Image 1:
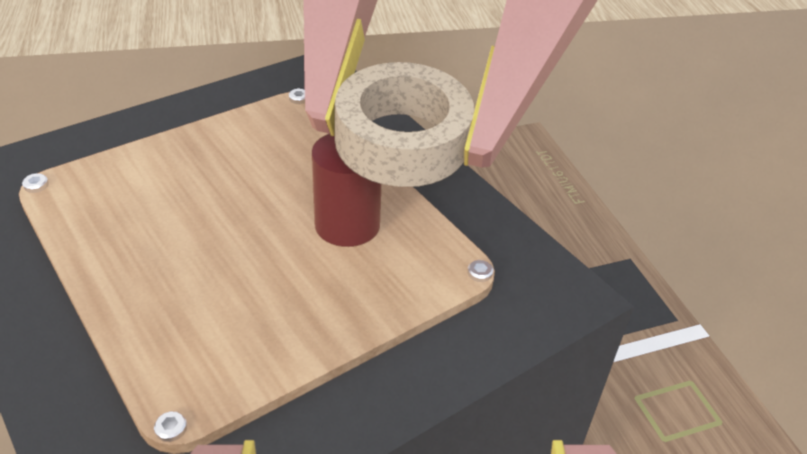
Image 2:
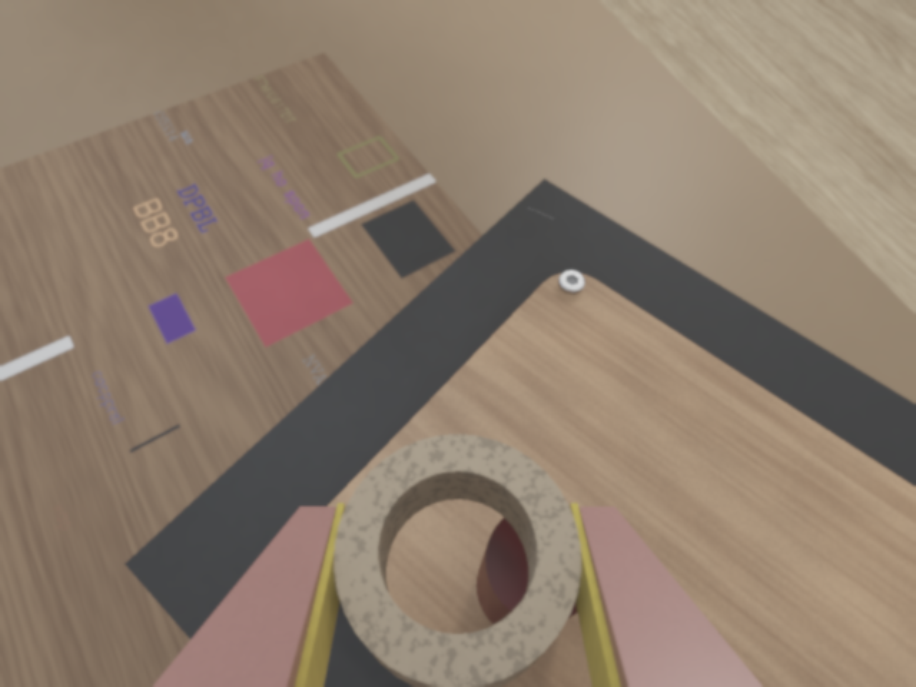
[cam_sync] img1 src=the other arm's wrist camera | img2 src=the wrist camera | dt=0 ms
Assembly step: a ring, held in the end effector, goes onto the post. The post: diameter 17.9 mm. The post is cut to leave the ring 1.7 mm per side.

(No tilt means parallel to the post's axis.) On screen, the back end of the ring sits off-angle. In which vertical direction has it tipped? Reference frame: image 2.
Up
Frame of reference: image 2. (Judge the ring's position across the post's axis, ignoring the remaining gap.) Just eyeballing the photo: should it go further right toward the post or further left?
It should go further right.
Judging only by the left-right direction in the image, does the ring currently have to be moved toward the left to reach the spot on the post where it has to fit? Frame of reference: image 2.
No
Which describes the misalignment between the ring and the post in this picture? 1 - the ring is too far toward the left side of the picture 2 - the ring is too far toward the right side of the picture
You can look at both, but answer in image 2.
1
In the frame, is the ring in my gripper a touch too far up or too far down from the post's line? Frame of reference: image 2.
down
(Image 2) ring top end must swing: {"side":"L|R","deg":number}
{"side":"R","deg":1.8}
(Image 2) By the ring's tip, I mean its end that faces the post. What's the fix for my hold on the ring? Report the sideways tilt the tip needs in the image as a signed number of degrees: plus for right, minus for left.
-1.8°
